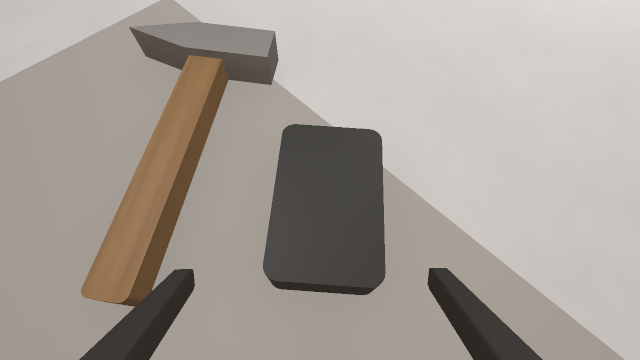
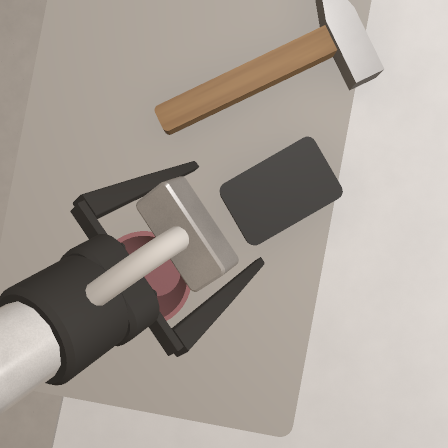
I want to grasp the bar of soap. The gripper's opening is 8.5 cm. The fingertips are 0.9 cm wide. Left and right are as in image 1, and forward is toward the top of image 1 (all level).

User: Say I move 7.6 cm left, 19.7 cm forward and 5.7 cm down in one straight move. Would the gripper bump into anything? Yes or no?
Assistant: Yes
